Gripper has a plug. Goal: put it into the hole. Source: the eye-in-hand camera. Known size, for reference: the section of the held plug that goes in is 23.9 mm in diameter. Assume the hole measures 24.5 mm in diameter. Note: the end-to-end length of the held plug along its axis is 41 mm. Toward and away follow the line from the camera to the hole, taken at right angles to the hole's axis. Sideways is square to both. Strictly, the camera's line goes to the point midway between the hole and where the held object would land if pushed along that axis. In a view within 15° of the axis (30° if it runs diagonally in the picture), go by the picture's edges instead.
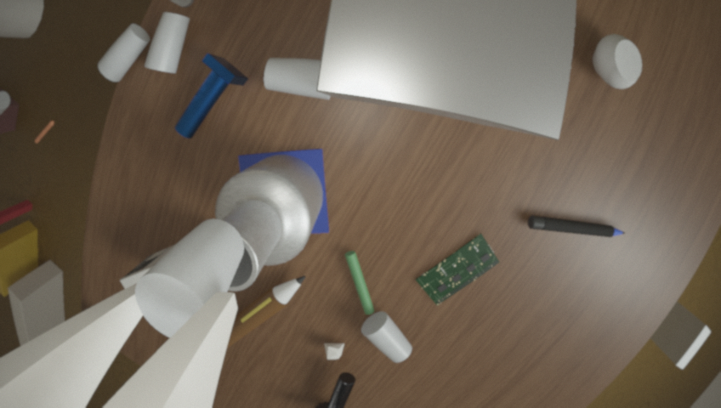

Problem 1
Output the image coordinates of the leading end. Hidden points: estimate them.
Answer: (218, 243)

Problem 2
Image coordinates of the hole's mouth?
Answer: (225, 262)

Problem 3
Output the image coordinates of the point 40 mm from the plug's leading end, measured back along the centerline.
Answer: (173, 307)

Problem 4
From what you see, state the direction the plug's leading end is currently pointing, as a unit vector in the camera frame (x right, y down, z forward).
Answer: [-0.02, -0.36, 0.93]

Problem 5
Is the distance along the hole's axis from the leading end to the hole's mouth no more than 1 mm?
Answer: No

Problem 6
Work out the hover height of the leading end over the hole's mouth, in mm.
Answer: 6 mm

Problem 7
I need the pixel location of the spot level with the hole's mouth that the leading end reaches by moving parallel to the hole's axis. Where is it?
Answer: (224, 238)

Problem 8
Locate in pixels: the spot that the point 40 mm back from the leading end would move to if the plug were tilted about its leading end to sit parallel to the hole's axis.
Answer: (167, 298)

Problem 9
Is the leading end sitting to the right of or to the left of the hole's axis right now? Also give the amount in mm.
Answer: Left, 7 mm

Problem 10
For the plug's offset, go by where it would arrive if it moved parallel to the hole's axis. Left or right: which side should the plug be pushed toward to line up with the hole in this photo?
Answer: right

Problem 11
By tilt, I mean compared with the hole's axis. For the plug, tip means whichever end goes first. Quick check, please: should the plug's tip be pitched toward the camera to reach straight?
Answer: No

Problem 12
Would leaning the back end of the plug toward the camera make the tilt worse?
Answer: No

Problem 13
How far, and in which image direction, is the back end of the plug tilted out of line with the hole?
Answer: 4° to the right

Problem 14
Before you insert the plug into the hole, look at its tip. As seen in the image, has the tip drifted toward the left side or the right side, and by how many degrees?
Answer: The left side, 4 degrees

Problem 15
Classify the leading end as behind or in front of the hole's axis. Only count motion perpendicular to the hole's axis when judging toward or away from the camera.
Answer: In front

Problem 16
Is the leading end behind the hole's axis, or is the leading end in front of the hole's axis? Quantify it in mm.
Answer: In front, 9 mm

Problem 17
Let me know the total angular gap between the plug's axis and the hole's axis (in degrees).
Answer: 4 degrees
